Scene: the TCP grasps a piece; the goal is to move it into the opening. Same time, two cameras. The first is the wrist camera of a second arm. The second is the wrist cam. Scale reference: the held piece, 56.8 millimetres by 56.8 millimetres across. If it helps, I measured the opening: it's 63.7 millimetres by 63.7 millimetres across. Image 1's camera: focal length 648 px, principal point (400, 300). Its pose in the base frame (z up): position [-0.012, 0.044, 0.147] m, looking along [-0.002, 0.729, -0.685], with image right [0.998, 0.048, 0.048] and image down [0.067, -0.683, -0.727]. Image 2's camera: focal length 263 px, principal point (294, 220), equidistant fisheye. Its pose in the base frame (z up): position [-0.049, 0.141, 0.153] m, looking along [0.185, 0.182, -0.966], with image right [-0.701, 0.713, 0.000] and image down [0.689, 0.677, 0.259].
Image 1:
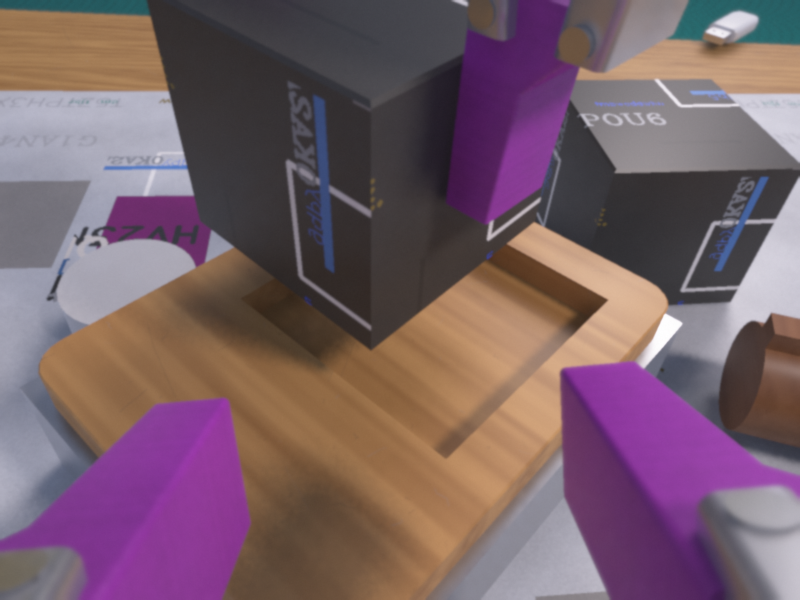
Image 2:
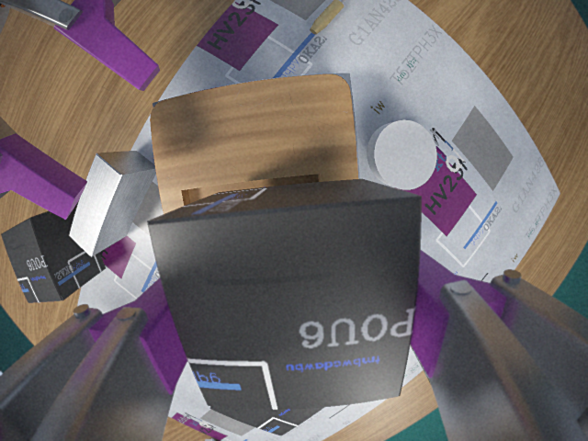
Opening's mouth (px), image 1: (428, 299)
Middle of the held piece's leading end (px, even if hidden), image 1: (369, 223)
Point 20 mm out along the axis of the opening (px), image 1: (435, 233)
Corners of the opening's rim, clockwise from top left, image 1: (240, 298), (416, 194), (608, 299), (446, 459)
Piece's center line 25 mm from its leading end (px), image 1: (369, 132)
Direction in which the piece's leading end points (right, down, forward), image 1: [-0.03, 0.69, 0.72]
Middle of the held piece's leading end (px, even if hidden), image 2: (296, 253)
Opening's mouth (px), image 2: (256, 249)
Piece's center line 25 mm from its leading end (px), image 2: (294, 280)
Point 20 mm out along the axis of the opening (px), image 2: (250, 267)
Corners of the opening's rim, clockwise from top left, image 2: (181, 190), (319, 173), (328, 301), (208, 308)
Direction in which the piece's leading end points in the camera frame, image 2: [0.02, -0.22, 0.98]
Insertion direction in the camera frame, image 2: [0.00, -0.26, 0.97]
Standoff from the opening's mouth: 13.6 mm
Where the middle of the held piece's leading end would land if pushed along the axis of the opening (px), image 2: (296, 242)
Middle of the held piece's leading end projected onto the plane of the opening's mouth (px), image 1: (368, 266)
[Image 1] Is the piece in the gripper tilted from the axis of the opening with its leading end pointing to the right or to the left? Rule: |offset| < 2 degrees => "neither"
neither
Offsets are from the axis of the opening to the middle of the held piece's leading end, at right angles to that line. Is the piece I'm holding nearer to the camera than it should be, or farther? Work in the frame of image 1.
It's farther than it should be.
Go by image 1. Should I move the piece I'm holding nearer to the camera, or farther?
I should move it nearer.
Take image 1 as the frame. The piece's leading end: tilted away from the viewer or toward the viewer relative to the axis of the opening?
Away
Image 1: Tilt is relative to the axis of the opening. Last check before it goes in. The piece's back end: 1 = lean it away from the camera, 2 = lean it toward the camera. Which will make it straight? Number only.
1
